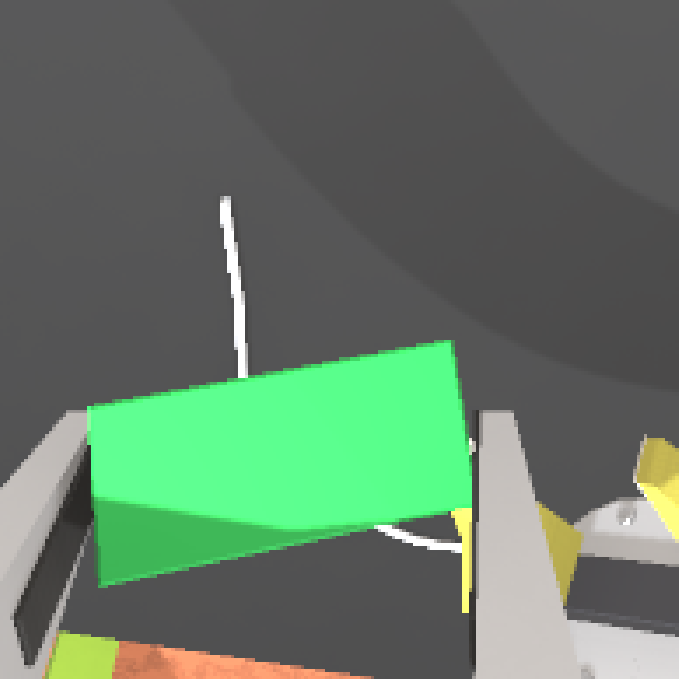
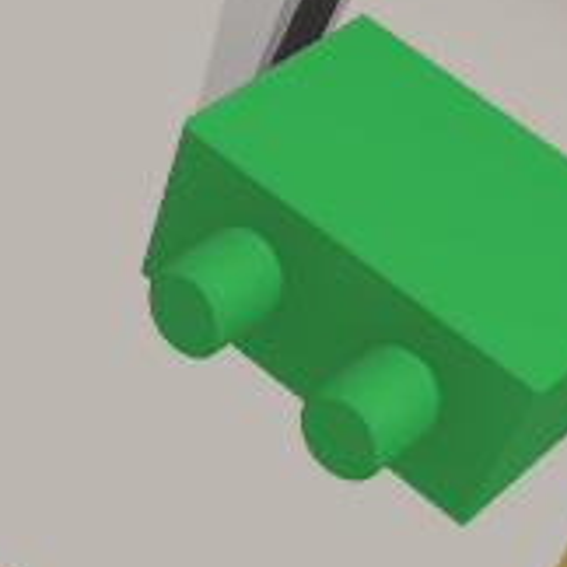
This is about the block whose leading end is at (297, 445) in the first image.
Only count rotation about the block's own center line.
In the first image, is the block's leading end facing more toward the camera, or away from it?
away
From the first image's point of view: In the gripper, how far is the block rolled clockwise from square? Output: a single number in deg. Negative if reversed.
-10.5
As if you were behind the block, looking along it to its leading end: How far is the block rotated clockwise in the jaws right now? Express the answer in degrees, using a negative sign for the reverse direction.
-10.5
